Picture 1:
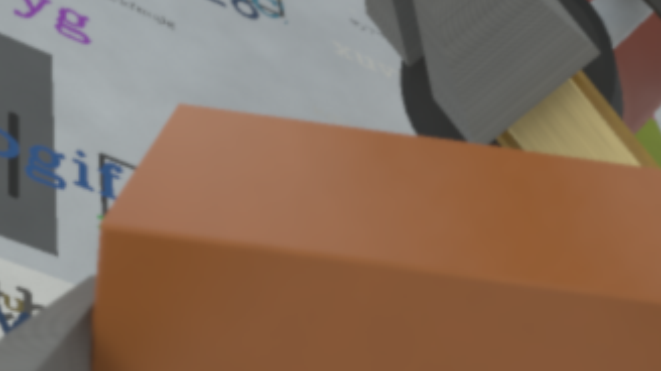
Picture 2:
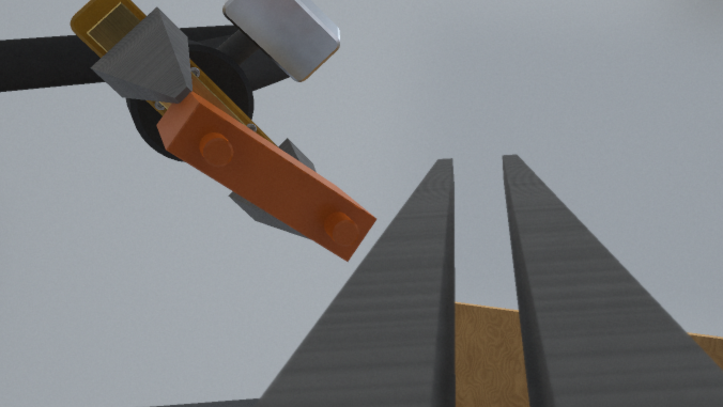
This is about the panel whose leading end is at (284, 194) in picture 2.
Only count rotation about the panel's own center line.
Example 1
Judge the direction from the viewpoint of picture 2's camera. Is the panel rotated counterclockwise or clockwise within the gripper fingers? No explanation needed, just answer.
Counterclockwise
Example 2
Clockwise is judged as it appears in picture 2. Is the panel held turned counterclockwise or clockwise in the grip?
Counterclockwise
